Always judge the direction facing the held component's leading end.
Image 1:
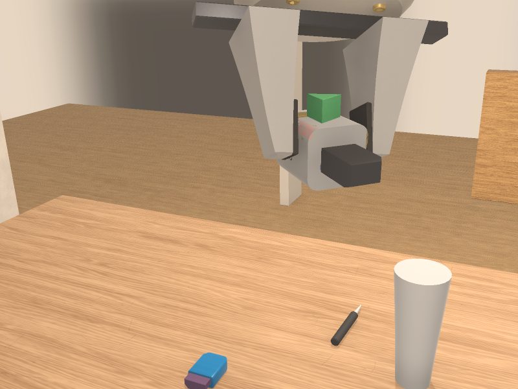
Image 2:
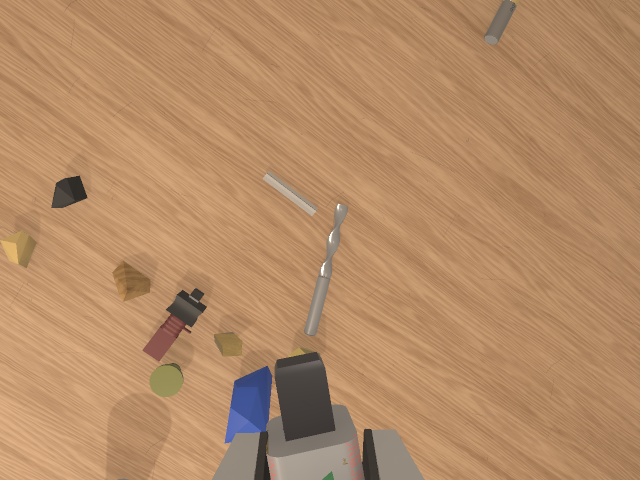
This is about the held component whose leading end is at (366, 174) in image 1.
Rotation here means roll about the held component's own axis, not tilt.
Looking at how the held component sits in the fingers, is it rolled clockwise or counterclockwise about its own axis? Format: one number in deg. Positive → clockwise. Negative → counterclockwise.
-6
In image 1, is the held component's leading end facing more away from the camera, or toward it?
Toward
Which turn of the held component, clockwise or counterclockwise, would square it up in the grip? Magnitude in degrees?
Clockwise, 6 degrees
